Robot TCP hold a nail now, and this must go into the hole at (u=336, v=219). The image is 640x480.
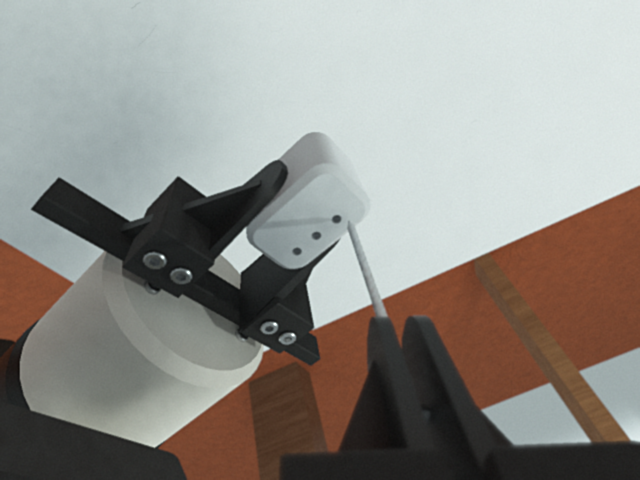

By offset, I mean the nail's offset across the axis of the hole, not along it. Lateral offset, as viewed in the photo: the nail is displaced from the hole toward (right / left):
Right

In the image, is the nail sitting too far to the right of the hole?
Yes
